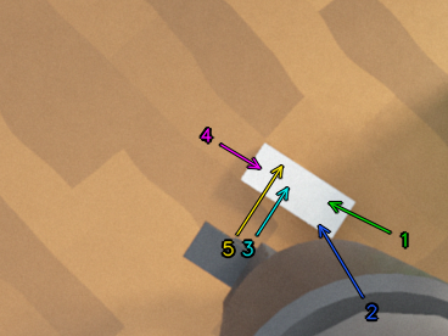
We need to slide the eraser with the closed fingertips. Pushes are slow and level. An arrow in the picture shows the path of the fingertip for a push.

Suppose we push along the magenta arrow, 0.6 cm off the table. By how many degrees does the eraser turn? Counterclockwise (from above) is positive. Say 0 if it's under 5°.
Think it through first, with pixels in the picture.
The push goes from (220, 144) to (259, 167).
In the picture, it goes mostly right.
The center of mass is at (296, 190).
The push's line passes through the center of mass.
Pushing right, through the center of mass, slides it with almost no turn.
Answer: 0
